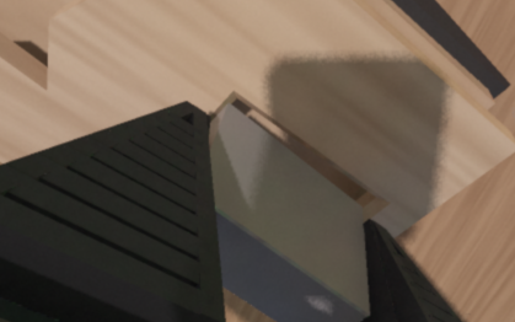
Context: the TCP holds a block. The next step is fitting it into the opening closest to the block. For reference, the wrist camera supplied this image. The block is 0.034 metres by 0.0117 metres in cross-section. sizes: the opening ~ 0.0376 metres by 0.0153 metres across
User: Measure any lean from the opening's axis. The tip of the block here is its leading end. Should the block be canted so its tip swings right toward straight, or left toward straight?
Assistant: Left
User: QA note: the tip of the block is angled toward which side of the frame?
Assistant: Right
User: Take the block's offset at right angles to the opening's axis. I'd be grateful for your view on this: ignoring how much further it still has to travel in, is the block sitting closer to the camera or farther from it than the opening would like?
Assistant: closer
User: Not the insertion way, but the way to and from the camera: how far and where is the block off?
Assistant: 3.6 mm too close to the camera
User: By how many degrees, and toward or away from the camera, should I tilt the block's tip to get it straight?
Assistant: 6 degrees, toward the camera.
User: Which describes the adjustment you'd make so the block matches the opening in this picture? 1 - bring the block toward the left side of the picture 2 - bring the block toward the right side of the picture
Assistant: 2
